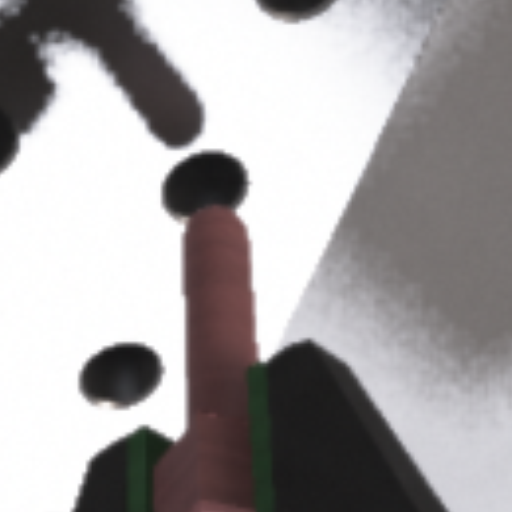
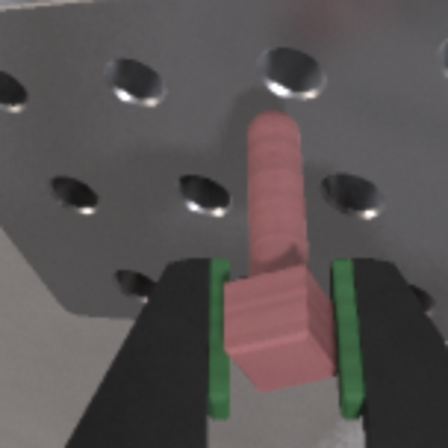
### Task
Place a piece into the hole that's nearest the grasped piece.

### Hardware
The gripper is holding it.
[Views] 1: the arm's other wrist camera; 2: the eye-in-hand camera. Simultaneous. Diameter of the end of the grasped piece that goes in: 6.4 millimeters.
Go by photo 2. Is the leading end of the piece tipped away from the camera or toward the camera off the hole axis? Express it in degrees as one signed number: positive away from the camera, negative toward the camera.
+4
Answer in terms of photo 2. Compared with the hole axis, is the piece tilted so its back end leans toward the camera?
Yes
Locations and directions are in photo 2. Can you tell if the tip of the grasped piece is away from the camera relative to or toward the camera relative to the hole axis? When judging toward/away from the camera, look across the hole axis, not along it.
Away
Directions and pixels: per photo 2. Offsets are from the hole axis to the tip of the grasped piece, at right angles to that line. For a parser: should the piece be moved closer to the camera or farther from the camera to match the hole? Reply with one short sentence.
It should be moved closer to the camera.
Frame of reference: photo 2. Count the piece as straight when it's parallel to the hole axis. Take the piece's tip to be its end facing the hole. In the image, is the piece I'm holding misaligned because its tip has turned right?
No
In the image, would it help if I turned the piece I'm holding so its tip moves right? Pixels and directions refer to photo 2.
Yes
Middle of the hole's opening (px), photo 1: (205, 188)
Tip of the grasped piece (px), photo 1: (214, 214)
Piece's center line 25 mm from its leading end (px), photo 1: (227, 473)
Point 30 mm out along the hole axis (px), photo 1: (300, 425)
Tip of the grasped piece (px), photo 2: (272, 116)
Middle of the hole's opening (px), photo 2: (291, 73)
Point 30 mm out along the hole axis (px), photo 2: (216, 289)
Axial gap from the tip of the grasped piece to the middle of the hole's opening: 5.8 mm
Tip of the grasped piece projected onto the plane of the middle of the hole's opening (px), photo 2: (285, 80)
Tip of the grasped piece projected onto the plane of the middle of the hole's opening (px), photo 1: (199, 176)
